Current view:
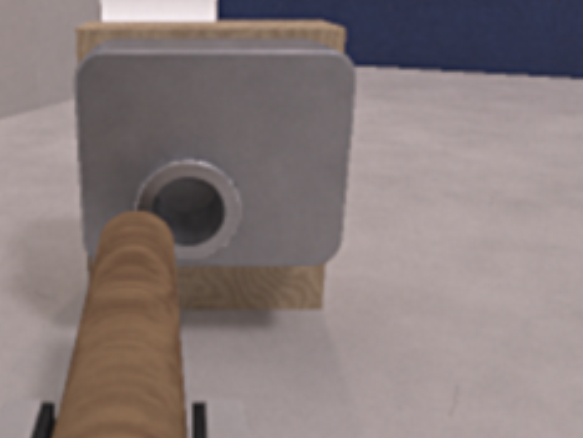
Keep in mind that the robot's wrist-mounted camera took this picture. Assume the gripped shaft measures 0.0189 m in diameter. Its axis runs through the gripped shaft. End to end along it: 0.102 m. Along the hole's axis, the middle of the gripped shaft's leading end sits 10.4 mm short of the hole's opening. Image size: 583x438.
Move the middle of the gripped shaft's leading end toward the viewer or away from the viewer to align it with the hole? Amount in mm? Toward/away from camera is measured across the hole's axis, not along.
6.1 mm toward

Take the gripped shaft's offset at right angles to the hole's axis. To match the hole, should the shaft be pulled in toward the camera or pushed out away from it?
Pulled in

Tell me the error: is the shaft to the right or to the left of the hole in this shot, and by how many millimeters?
To the left, 12.8 millimeters

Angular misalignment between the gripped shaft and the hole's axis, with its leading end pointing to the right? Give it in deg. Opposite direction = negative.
-1.4

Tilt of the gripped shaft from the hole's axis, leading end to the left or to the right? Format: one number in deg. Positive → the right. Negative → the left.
-1.4

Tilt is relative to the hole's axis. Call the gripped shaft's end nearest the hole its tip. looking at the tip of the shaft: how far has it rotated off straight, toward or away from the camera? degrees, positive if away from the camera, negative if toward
+1.7°

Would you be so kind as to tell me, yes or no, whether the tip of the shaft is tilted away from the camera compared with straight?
Yes

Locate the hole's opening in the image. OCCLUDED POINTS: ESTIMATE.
(188, 212)

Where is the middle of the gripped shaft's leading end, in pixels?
(136, 246)

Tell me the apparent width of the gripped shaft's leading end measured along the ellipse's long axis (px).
76

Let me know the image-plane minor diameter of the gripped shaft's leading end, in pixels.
70

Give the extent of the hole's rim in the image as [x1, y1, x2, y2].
[151, 176, 225, 246]

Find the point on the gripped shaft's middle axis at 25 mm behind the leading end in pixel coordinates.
(133, 288)

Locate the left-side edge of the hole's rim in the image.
(151, 210)

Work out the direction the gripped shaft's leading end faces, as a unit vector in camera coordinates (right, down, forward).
[-0.03, -0.32, 0.95]

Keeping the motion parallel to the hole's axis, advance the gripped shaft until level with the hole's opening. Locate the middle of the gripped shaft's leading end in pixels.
(138, 231)
